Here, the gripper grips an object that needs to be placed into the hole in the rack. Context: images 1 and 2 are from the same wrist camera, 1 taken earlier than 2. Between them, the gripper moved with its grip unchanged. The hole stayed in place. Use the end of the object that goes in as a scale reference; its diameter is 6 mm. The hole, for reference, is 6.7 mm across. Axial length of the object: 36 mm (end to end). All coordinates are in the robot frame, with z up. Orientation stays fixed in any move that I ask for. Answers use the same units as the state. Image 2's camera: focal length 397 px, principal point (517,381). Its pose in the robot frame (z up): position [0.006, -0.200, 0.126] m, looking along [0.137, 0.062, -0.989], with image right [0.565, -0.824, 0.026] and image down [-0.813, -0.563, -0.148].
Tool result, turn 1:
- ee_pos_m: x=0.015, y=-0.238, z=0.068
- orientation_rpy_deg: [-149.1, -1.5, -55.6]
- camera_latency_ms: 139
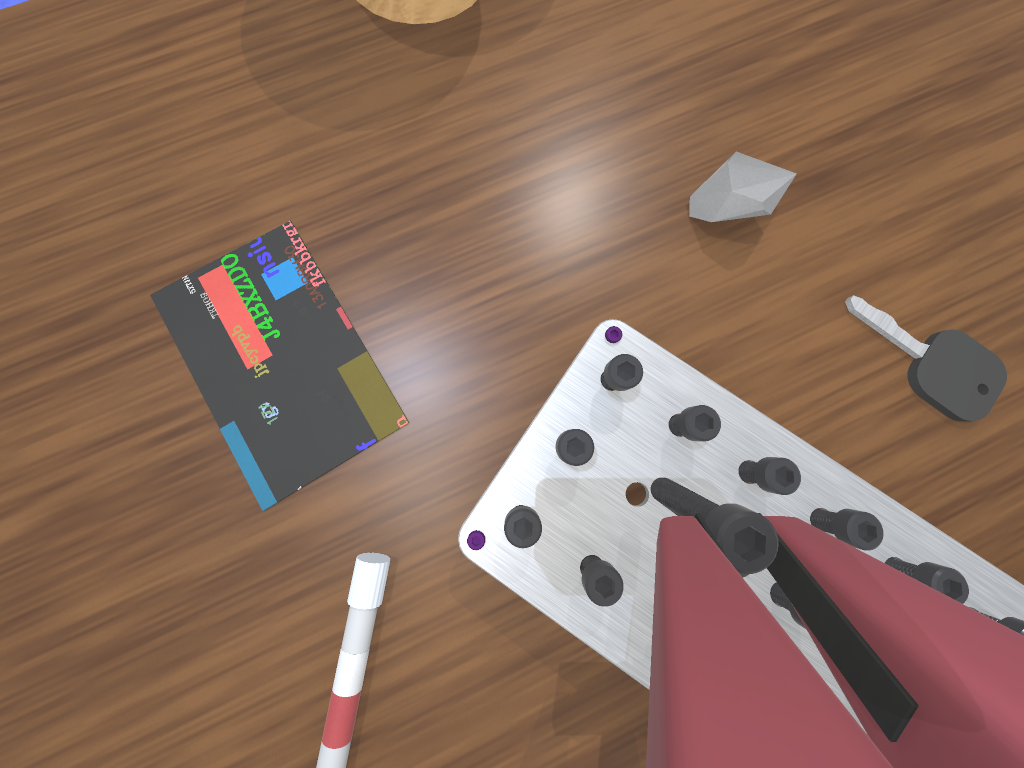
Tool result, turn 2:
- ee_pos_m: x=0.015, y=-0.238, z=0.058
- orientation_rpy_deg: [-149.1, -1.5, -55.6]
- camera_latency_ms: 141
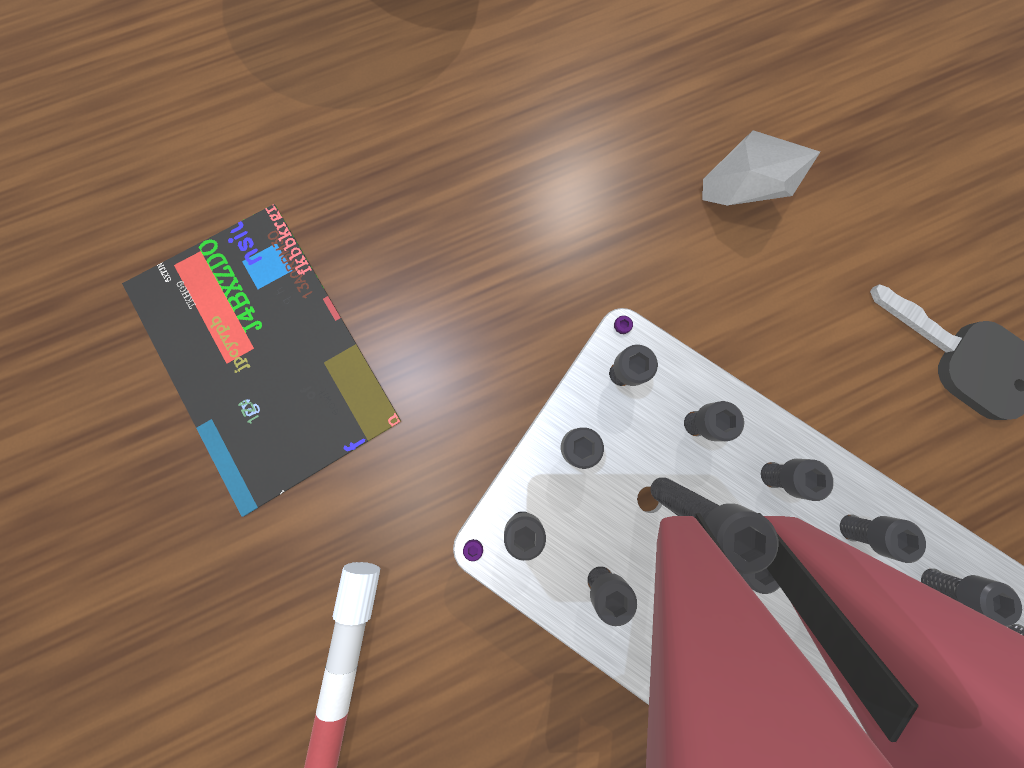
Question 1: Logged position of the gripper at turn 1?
x=0.015, y=-0.238, z=0.068
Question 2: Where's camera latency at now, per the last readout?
141 ms
